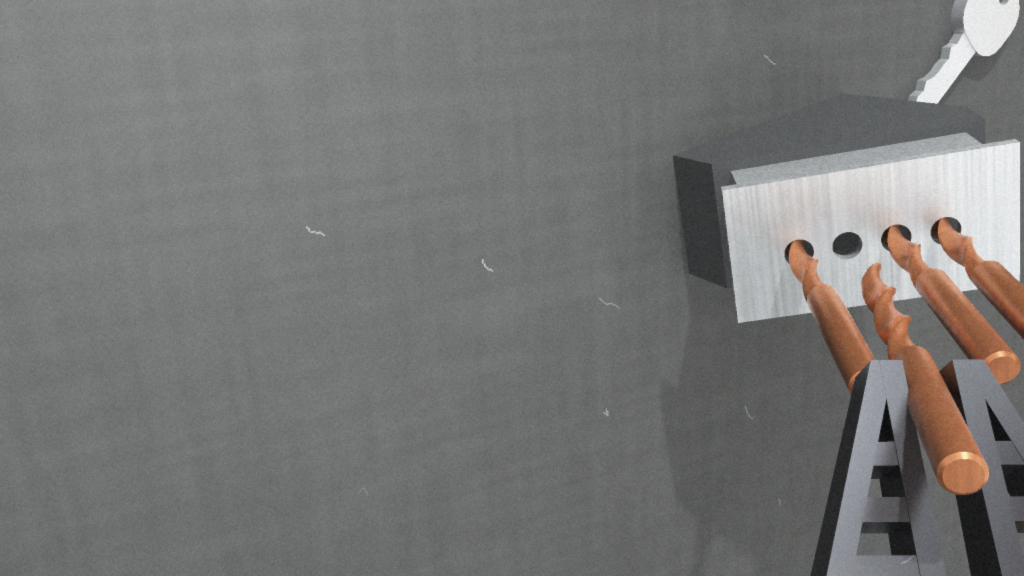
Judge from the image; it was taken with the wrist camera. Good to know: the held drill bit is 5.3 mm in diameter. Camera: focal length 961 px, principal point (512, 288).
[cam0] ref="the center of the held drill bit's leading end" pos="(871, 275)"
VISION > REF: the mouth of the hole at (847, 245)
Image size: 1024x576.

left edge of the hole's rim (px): (832, 245)
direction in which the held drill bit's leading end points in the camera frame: [0.20, -0.33, 0.92]
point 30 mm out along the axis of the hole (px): (892, 313)

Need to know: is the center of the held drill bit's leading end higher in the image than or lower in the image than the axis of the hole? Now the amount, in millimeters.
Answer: 0 mm

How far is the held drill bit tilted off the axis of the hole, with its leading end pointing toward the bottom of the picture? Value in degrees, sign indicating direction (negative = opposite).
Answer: +4
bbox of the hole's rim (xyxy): [832, 232, 862, 259]
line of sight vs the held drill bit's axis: 20 degrees
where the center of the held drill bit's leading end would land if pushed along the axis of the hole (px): (850, 243)
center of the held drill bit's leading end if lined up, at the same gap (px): (867, 277)
